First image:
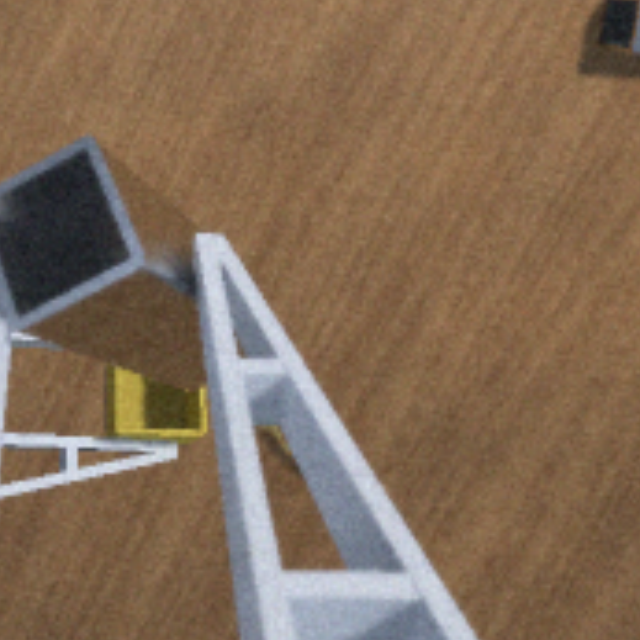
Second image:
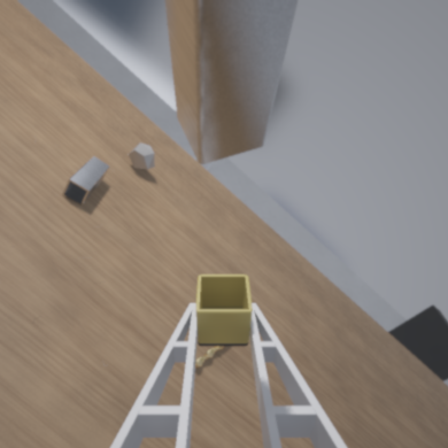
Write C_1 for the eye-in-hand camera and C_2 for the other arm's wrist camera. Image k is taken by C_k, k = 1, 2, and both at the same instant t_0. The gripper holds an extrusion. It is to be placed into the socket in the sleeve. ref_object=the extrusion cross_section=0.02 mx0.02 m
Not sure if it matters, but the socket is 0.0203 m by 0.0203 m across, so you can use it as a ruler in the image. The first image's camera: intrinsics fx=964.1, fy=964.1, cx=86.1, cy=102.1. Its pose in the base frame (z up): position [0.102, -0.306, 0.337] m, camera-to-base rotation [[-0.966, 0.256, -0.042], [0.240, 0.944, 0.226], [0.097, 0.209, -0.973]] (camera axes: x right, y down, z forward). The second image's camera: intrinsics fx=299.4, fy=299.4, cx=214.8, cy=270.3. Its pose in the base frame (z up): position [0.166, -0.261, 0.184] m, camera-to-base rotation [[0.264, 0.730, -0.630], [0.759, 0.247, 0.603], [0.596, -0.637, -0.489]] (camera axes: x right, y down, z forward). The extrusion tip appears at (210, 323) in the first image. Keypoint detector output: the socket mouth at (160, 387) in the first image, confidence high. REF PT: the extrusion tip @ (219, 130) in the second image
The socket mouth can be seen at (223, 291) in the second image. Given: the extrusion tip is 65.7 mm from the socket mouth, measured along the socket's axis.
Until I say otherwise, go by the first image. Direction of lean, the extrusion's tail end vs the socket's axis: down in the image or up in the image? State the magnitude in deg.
down, 1 deg

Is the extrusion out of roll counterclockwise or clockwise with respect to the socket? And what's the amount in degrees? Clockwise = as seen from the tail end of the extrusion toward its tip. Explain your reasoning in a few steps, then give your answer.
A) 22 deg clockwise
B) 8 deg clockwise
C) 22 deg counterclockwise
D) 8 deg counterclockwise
Across its tip, its midline runs from (165, 346) to (257, 300)
Matched to the socket, that would run from (161, 326) to (262, 320)
So it's rolled about 22° counterclockwise
Final answer: C

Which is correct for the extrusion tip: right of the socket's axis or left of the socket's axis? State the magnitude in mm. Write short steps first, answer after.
Tip at (210, 323), socket at (160, 387)
Gap along the axis ≈ 65.7 mm
Pushed straight in, it lands at (160, 377)
Its miss has a component of 0.5 px right
Scale that way ≈ 3.92 px/mm
Offset = 0.5 / 3.92 = 0.1 mm
Final answer: right, 0.1 mm

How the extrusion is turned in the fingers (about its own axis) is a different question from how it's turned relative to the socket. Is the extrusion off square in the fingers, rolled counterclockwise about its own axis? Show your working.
Across its tip, its midline runs from (165, 346) to (257, 300)
Square in the fingers, that would run from (161, 326) to (262, 320)
So it's rolled about 23° counterclockwise
Final answer: yes

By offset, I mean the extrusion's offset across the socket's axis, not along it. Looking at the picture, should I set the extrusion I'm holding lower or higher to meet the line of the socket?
lower

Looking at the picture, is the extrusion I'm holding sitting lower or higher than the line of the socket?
higher

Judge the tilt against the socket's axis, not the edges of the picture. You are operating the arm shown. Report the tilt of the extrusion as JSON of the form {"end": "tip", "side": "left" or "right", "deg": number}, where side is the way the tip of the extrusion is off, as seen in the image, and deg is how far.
{"end": "tip", "side": "right", "deg": 28}

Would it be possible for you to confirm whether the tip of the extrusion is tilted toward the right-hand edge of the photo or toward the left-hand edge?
It is tilted toward the right-hand edge.
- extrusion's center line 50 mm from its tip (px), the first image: (113, 266)
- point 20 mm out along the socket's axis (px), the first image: (172, 374)
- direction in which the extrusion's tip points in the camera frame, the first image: [0.40, 0.36, 0.84]
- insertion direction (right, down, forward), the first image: [-0.08, 0.42, 0.91]
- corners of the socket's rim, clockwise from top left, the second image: (200, 276), (245, 276), (249, 309), (199, 309)
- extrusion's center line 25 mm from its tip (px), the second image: (225, 35)
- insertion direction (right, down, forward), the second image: [0.00, 0.76, 0.65]
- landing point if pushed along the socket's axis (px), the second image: (218, 291)
